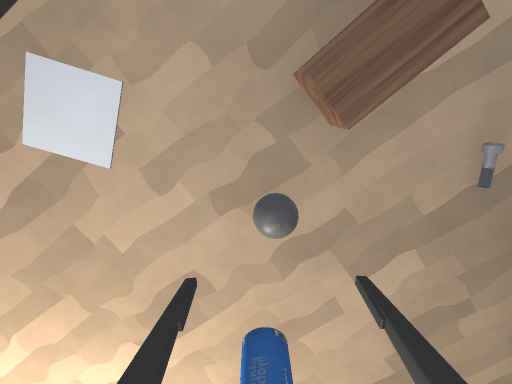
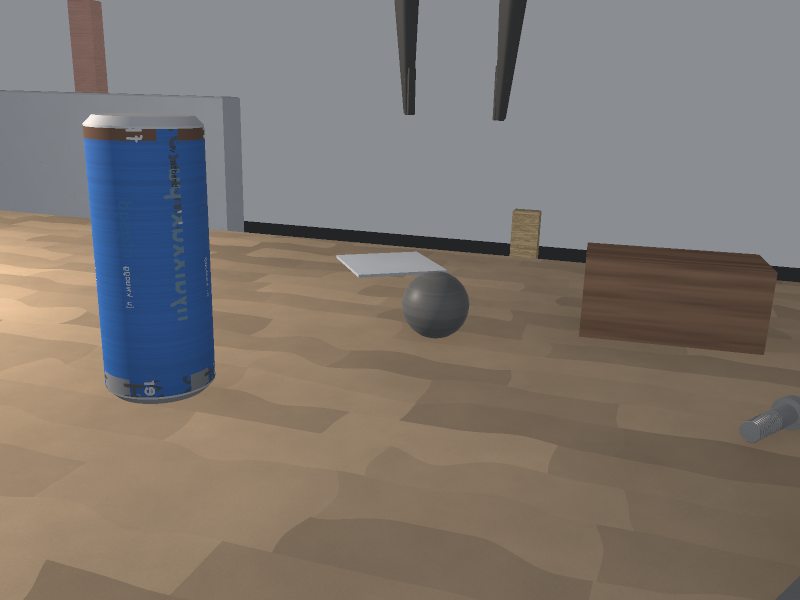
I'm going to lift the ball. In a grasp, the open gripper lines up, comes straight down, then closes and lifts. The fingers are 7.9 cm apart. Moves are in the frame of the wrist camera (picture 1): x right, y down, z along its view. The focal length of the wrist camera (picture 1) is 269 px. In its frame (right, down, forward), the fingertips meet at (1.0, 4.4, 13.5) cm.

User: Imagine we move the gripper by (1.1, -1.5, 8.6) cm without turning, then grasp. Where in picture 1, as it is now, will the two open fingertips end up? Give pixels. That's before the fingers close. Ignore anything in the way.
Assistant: (233, 227) and (329, 226)

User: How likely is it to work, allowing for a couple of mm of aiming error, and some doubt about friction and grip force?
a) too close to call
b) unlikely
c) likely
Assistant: b

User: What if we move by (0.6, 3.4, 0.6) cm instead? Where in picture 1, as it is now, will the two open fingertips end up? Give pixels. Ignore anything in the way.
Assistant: (210, 343) and (362, 341)
